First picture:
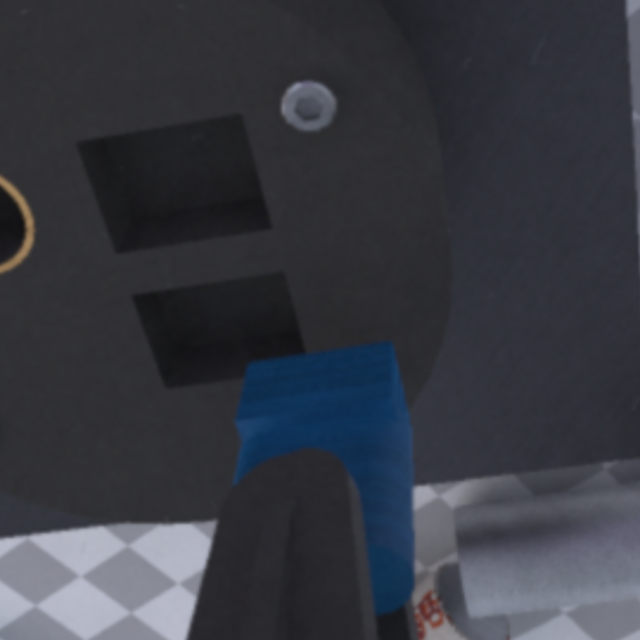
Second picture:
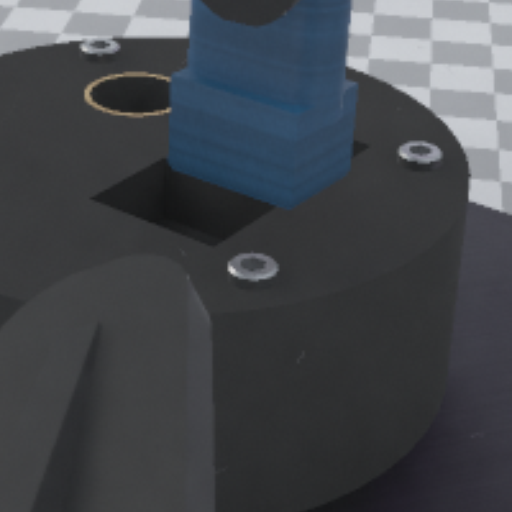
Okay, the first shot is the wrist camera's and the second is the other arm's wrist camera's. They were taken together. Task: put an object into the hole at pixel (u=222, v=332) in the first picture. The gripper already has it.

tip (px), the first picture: (331, 392)
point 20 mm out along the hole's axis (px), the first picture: (201, 422)
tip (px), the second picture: (259, 172)
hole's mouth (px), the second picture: (187, 200)
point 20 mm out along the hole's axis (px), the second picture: (189, 71)
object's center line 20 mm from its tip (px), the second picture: (268, 29)
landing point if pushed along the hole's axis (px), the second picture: (256, 246)
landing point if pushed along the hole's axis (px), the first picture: (334, 343)
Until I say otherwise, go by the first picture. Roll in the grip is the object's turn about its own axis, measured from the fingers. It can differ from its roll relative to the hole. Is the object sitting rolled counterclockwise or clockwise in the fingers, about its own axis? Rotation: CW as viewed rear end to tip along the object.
clockwise
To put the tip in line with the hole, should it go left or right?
left
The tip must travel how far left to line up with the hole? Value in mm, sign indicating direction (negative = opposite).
16.2
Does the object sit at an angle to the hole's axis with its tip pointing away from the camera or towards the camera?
away
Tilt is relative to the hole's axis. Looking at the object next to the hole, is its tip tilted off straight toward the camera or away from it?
Its tip is tilted off away from the camera.
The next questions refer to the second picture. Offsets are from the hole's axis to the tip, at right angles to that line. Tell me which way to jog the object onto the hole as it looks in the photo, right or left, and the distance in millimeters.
Left, 9.8 millimeters
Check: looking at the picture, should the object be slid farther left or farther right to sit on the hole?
Farther left
